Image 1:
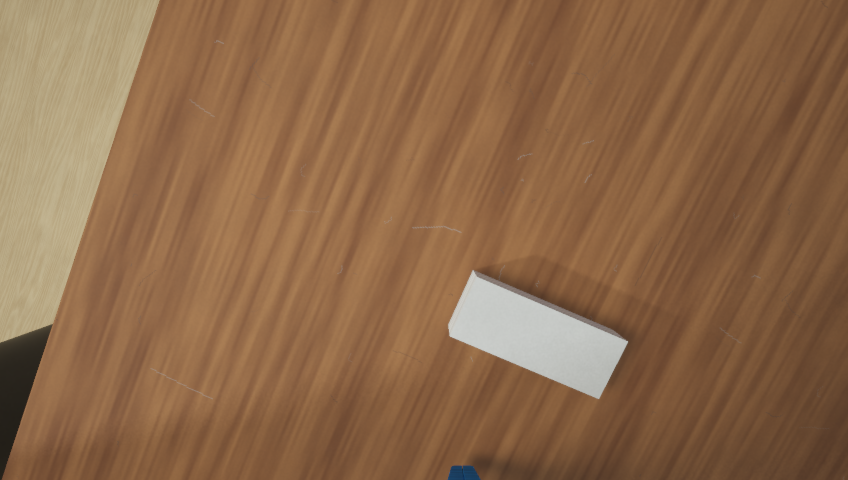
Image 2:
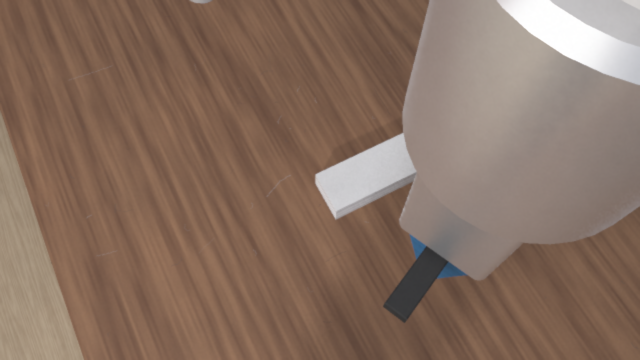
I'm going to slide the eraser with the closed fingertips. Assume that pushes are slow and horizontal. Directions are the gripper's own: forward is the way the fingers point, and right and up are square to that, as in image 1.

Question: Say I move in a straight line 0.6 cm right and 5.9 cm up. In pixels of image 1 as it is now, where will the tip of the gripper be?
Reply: [477, 308]

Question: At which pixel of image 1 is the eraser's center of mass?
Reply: [534, 332]

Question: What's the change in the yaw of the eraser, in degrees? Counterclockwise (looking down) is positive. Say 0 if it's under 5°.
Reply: -26
